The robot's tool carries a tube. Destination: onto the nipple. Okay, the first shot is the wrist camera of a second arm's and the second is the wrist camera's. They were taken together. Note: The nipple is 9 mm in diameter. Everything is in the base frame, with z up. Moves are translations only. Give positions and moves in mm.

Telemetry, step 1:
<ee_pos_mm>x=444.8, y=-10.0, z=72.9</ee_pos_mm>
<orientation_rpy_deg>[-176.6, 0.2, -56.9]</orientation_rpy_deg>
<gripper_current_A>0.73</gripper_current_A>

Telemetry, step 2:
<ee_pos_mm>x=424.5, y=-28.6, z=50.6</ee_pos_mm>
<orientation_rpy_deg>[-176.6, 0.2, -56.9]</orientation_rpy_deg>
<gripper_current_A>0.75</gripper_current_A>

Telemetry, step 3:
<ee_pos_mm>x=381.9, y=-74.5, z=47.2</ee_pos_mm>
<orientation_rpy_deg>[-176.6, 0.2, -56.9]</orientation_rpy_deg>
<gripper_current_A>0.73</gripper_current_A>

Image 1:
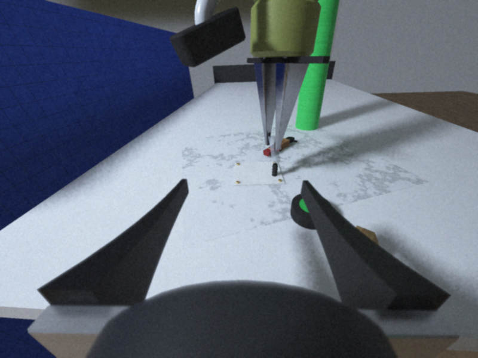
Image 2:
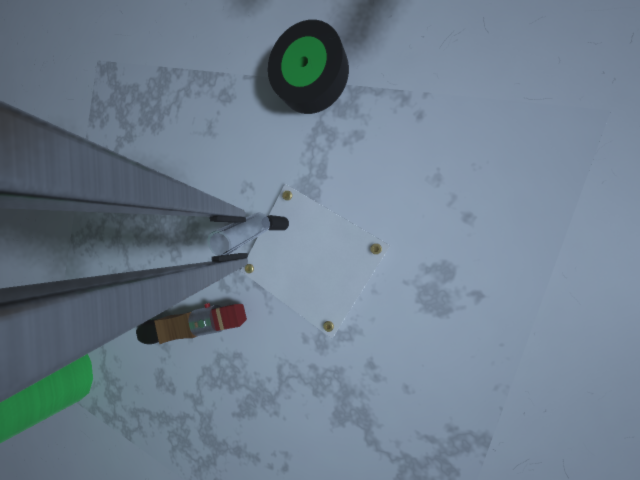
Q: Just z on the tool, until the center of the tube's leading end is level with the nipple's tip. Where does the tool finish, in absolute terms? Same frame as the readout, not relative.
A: x=381.9, y=-74.5, z=44.0
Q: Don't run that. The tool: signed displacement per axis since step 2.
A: x=-42.6, y=-45.9, z=-3.4
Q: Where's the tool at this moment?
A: x=381.9, y=-74.5, z=47.2
